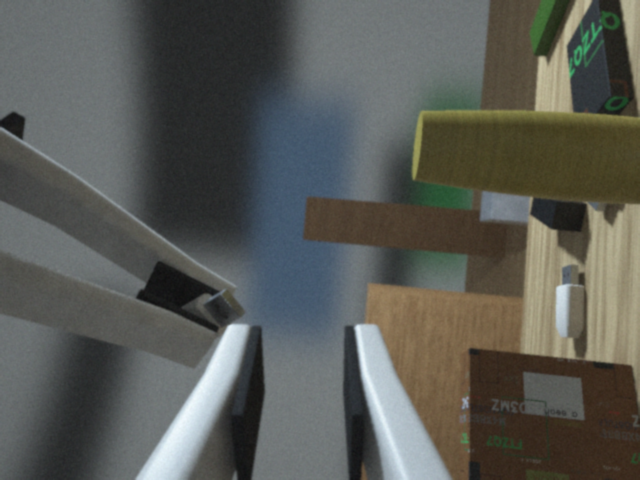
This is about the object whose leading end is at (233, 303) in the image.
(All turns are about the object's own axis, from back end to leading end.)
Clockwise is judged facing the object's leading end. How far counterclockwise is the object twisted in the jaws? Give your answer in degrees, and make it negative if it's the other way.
-16
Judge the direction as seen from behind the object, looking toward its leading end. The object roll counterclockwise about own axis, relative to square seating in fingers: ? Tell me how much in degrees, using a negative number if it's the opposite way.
16
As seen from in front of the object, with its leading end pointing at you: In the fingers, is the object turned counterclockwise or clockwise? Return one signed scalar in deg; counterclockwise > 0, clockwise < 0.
-16
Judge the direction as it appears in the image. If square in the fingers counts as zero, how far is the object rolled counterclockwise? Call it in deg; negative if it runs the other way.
-16
